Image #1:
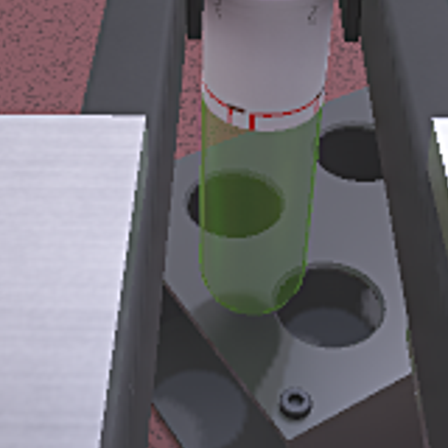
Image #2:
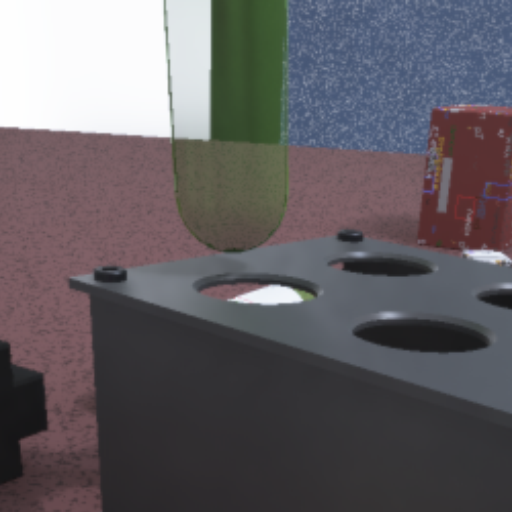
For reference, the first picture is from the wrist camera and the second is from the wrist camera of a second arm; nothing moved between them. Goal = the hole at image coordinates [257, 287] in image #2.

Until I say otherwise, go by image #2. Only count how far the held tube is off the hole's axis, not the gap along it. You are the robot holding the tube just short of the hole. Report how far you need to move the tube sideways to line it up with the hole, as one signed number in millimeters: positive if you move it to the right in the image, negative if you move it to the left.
+4.8 mm
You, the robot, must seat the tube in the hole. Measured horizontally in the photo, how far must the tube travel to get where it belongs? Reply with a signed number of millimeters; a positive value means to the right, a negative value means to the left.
+4.8 mm
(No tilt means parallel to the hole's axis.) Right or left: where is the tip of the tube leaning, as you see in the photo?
right
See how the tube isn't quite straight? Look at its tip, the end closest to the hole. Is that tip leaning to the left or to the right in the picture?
Right
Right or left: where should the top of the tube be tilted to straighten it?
right
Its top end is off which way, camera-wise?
Toward the camera.
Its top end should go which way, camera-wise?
Away from the camera.
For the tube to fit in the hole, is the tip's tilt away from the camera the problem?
Yes
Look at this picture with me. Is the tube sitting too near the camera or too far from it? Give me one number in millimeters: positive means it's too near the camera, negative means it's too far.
-15.9 mm
